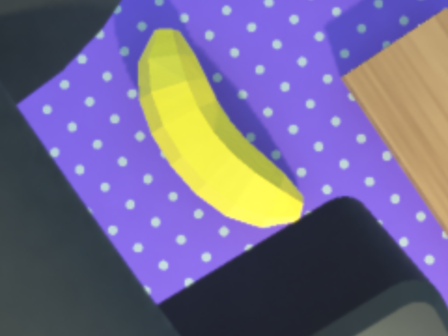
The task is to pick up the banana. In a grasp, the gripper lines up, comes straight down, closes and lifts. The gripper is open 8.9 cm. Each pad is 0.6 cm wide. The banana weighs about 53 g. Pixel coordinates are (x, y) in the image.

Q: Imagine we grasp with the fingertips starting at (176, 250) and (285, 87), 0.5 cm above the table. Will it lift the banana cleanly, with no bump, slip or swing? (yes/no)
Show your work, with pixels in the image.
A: Way in: clear.
The fingers overlap it by 2.3 cm from their tips.
Width at the pads: 3.2 cm
Once gripped, the pads press on it head-on.
Weight: about 53 g
Center of mass: (207, 138), 1.6 cm horizontally from the middle of where it's gripped
The pads can hold that.
Answer: yes
